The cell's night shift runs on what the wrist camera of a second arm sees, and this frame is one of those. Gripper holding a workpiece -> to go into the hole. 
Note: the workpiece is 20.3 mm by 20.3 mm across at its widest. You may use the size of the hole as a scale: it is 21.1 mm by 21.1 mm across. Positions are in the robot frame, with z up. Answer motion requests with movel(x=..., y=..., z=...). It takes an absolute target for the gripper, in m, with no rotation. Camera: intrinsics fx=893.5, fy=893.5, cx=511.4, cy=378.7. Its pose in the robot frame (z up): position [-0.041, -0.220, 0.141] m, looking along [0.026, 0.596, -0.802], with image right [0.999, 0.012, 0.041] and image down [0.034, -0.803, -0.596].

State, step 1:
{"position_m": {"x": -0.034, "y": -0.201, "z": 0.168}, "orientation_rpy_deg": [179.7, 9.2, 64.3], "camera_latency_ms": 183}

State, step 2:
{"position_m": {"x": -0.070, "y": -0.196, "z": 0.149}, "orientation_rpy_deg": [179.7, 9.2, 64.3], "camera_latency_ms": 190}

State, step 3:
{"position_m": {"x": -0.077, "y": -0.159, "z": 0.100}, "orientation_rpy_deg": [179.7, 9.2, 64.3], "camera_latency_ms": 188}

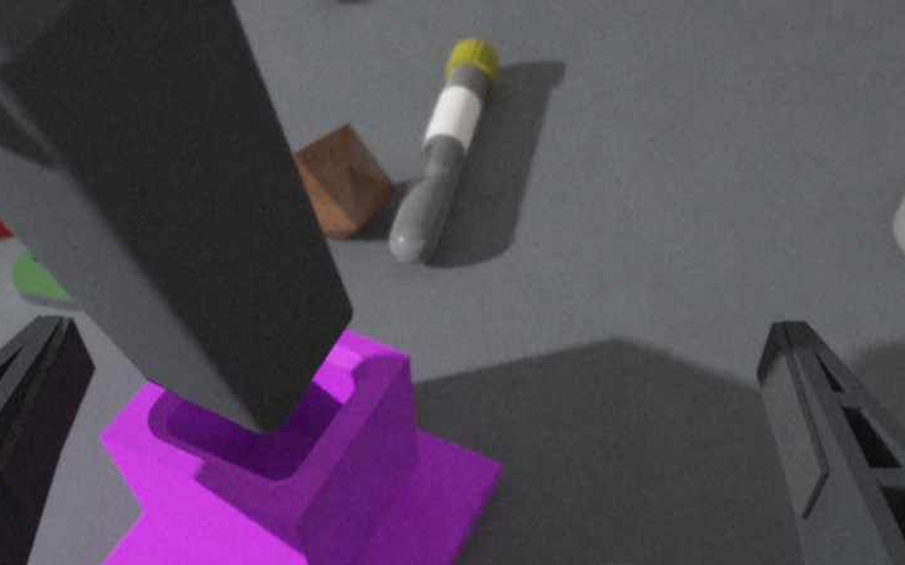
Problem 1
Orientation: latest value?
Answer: [179.7, 9.2, 64.3]

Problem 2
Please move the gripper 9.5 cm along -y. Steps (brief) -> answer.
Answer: Now at {"x": -0.077, "y": -0.159, "z": 0.100}
Move by {"x": 0.000, "y": -0.095, "z": 0.000}
x: -0.077 + 0.000 = -0.077
y: -0.159 - 0.095 = -0.254
z: 0.100 + 0.000 = 0.100
Answer: movel(x=-0.077, y=-0.254, z=0.100)

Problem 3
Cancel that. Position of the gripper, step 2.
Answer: {"x": -0.070, "y": -0.196, "z": 0.149}
